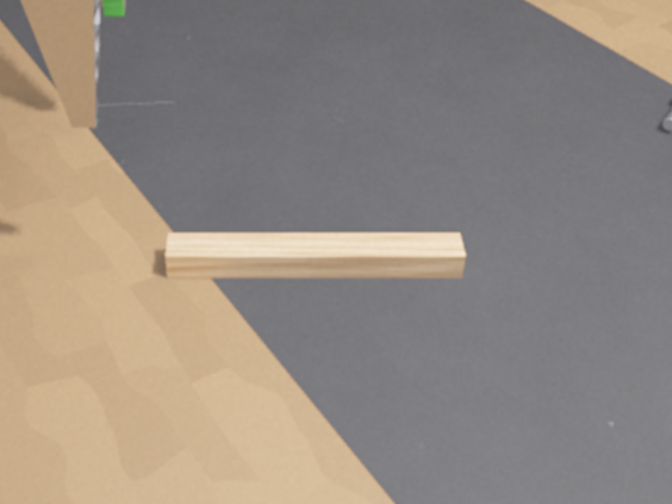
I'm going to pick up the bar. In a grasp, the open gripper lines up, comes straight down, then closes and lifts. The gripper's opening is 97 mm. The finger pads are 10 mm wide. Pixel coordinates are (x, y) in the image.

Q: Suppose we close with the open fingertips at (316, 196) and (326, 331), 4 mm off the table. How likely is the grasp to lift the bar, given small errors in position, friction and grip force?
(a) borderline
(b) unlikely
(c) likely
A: c
